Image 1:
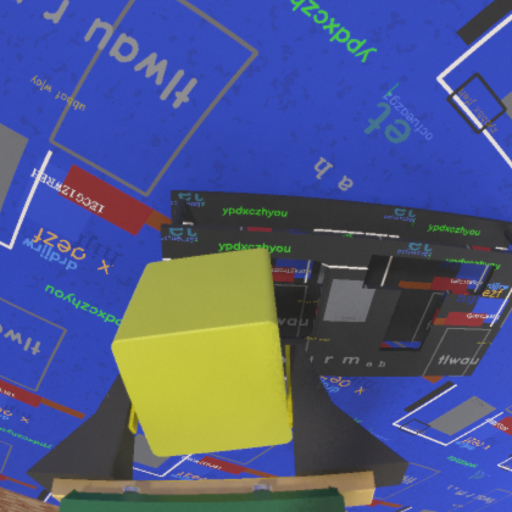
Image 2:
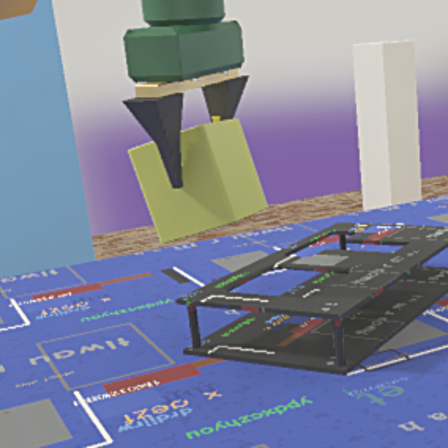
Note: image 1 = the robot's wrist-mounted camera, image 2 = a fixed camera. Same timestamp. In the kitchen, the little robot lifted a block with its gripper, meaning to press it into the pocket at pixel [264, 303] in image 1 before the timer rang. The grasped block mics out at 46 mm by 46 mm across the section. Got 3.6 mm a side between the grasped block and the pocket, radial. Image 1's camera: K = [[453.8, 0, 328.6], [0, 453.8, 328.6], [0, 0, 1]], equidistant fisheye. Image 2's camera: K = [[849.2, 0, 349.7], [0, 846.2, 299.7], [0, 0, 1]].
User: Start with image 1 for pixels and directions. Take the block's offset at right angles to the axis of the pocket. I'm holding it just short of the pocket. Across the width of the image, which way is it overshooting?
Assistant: To the left.
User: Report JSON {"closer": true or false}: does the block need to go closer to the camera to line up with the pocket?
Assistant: {"closer": false}
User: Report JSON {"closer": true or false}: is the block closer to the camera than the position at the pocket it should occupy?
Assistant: {"closer": true}
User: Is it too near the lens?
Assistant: Yes
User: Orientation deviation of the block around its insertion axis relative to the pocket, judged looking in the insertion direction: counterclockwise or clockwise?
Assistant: counterclockwise
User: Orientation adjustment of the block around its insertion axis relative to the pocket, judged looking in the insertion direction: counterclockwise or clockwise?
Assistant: clockwise
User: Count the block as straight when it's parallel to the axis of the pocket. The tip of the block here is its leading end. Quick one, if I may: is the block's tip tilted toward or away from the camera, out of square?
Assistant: Away
